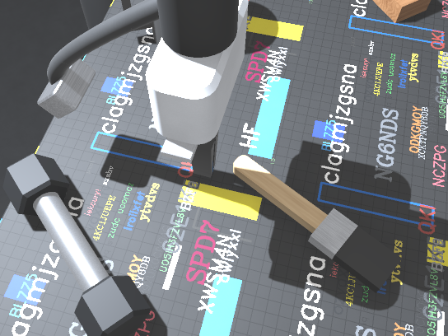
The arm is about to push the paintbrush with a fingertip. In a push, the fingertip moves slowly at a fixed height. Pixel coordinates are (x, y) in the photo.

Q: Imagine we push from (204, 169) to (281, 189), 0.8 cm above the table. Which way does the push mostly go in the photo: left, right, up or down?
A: right

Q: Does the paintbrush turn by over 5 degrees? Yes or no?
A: Yes
